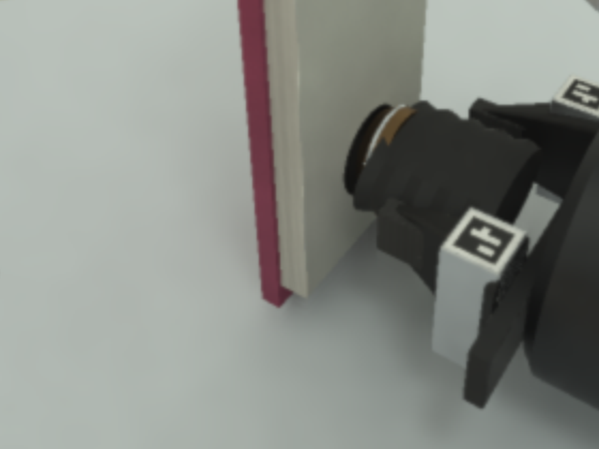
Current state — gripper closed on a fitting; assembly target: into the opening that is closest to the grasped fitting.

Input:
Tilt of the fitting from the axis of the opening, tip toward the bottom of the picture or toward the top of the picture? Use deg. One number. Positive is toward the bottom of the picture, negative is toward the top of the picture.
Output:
0
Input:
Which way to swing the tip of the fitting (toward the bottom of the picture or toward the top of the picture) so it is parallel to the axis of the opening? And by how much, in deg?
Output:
0°
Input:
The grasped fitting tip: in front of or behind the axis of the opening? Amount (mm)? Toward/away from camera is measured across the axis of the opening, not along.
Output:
behind, 2.1 mm
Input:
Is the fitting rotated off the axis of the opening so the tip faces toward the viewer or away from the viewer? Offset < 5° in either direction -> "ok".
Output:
ok
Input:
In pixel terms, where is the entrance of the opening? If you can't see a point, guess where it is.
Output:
(370, 149)
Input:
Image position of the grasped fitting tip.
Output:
(376, 145)
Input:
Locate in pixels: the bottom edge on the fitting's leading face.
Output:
(361, 182)
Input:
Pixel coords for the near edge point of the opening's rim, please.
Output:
(352, 142)
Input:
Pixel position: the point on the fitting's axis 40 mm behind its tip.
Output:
(487, 192)
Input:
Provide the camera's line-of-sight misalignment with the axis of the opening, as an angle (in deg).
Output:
67°
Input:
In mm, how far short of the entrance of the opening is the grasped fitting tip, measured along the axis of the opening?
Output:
0.4 mm
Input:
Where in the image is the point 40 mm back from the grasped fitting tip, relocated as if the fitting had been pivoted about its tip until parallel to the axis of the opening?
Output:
(486, 192)
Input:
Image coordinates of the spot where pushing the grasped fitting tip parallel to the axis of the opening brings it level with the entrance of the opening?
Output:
(375, 145)
